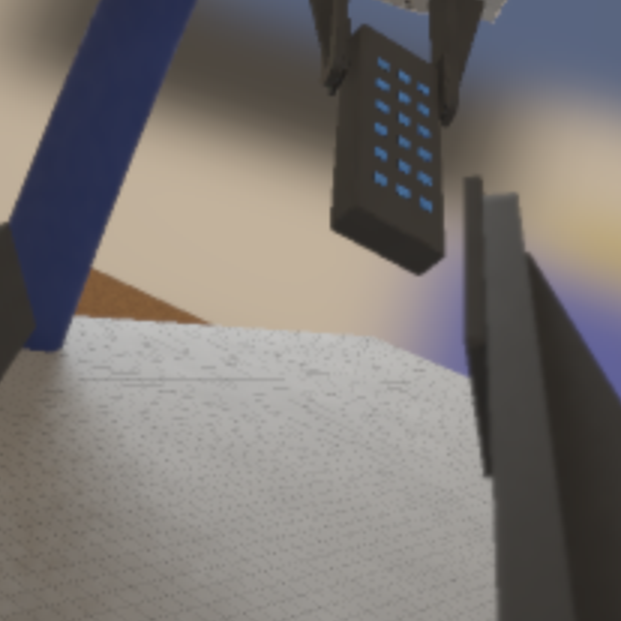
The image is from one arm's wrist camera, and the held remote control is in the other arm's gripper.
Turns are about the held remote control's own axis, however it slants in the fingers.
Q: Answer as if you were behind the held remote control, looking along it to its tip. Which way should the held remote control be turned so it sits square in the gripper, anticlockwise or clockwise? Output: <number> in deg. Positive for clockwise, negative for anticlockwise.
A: 14.1
